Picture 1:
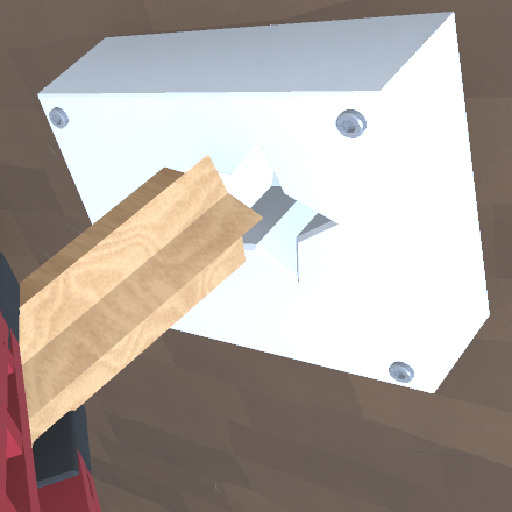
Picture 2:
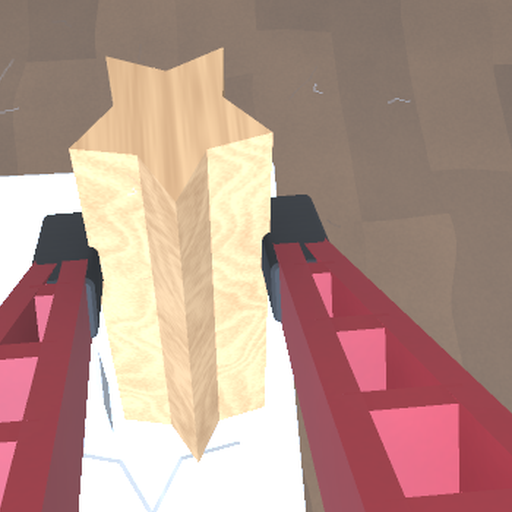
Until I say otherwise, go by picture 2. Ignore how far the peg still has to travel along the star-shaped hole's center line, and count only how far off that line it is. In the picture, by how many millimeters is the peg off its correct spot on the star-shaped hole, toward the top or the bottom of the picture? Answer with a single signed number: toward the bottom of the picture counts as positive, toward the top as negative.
-2 mm
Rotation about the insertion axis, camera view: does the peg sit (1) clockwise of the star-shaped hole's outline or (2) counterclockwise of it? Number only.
2
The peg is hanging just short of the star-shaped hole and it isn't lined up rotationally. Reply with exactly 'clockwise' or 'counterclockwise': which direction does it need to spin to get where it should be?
clockwise
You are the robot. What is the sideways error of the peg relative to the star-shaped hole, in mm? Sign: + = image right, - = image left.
+8 mm
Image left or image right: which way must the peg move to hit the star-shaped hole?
Image left
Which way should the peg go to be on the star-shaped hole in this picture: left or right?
left
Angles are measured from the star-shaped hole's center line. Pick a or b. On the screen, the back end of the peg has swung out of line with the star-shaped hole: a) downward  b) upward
b
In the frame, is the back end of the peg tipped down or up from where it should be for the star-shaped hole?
up
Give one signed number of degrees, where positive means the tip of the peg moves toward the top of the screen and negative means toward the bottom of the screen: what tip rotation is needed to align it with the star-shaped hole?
8.8
